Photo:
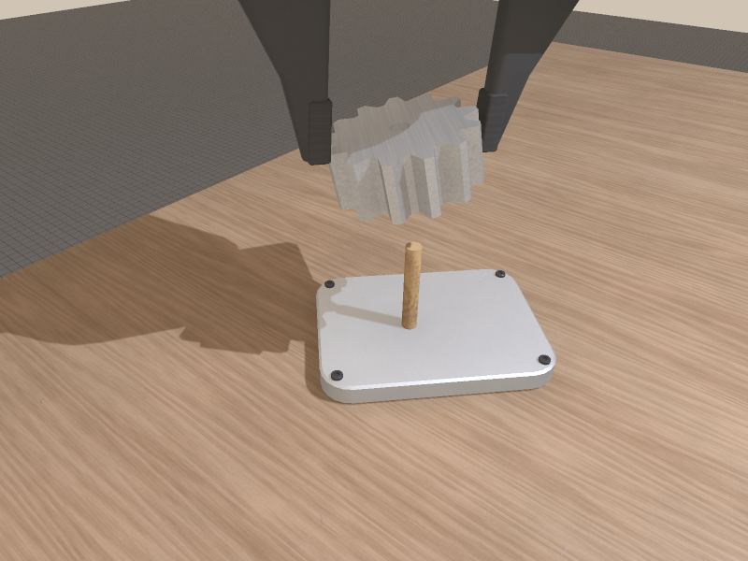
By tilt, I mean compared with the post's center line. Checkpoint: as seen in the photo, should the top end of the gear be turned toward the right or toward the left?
right

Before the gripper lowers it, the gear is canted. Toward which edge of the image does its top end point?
Left

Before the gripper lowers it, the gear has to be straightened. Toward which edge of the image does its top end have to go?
Right

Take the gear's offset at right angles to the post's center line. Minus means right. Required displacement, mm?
-2.7 mm

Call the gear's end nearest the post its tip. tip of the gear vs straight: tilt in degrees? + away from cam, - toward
+4.2°

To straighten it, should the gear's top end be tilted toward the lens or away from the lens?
Away from the lens, 4.2 degrees.
